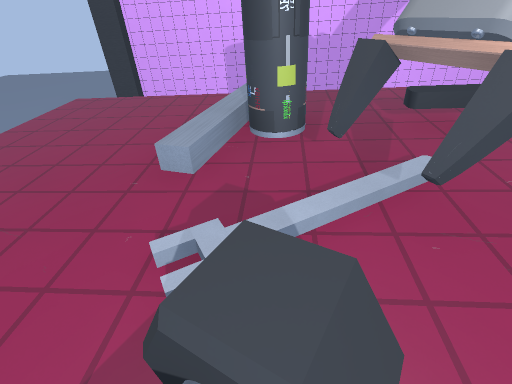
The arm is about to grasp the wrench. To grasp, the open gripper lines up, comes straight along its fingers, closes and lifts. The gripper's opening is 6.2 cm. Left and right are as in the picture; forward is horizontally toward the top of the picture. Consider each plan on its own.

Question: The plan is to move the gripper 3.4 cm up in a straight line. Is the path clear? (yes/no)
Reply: yes

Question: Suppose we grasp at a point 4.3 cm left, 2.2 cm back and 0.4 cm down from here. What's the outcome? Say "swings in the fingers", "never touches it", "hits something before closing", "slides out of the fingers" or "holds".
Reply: never touches it

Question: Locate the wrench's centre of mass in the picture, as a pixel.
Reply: [312, 212]

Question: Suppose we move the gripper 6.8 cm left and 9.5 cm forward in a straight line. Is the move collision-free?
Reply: No.

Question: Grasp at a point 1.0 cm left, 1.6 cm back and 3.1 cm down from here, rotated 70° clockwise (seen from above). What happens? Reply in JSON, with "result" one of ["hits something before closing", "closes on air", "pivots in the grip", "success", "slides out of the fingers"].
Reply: {"result": "hits something before closing"}

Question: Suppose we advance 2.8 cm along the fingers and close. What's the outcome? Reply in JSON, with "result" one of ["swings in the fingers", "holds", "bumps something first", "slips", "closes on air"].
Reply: {"result": "holds"}

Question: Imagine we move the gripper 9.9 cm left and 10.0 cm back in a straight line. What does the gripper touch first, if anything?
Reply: The dumbbell

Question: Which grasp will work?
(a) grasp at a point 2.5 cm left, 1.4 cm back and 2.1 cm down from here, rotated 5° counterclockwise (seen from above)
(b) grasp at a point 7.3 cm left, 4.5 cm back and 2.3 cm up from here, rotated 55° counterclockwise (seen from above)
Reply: (a)

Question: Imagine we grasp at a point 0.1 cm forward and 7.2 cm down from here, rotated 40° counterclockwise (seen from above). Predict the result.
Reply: A finger hits the wrench on the way in.
